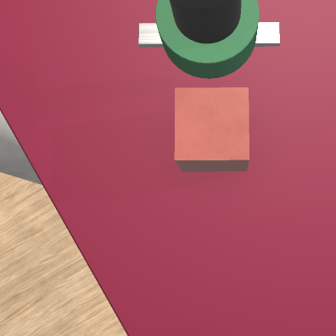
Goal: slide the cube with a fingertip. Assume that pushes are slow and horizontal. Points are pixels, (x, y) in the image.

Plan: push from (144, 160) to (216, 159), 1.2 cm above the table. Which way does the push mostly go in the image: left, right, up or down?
right

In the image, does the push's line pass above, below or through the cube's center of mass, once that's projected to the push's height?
Below it

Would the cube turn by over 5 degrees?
Yes.
